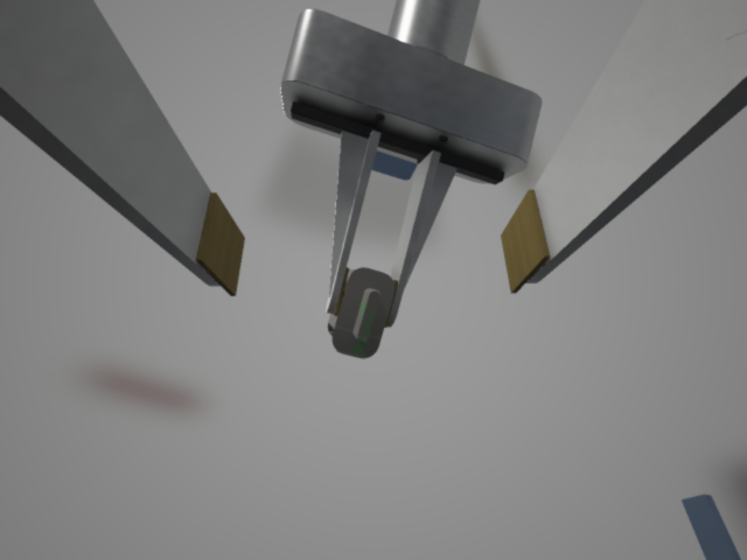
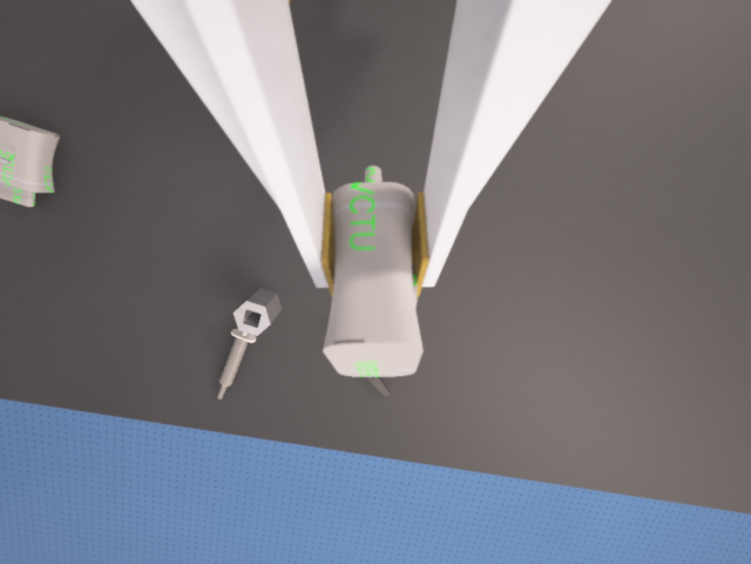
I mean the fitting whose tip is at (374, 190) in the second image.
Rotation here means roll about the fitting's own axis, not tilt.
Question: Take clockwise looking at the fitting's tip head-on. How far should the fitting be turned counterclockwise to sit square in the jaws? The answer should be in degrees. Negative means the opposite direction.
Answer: 2
